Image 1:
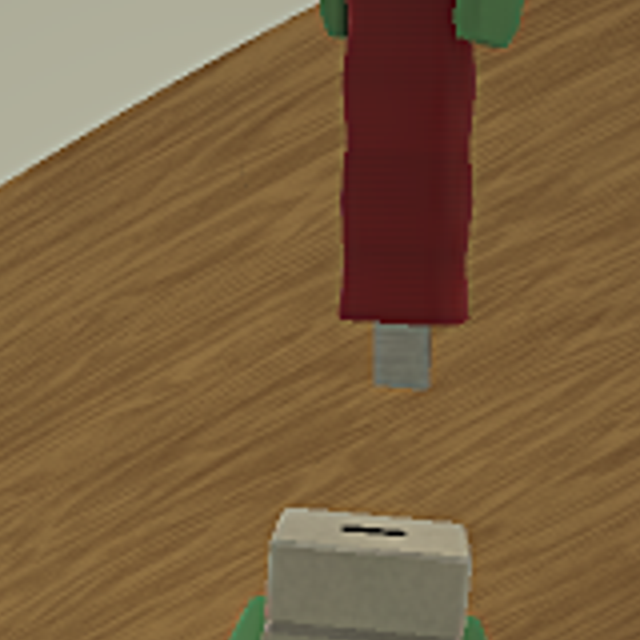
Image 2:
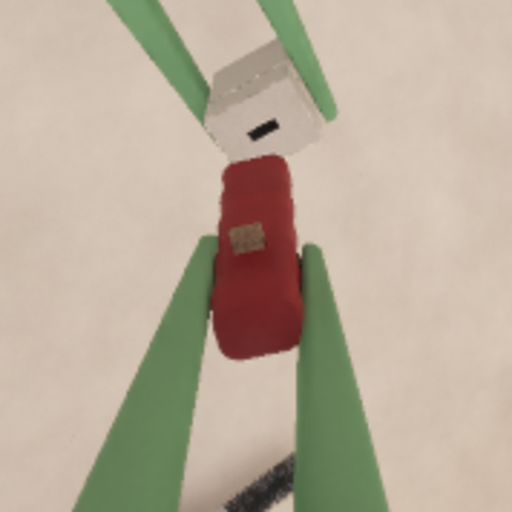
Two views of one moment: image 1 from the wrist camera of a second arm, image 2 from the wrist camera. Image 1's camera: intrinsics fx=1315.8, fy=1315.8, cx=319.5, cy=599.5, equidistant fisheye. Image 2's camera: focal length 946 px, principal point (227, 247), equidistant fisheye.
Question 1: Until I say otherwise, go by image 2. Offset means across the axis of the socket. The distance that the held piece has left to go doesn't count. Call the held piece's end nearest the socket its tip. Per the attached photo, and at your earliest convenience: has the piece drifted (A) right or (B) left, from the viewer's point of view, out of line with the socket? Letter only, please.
B

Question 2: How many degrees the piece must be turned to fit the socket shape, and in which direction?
17° counterclockwise

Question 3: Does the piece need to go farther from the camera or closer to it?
Closer to the camera, by 1.1 mm.

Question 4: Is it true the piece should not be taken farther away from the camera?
Yes

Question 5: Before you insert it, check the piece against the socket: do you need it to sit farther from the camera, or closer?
Closer

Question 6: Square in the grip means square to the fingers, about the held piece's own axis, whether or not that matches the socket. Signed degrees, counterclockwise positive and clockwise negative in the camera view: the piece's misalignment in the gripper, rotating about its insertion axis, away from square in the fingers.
18°

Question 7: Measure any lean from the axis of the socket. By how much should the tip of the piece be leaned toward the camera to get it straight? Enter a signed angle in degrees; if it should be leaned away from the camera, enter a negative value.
5°
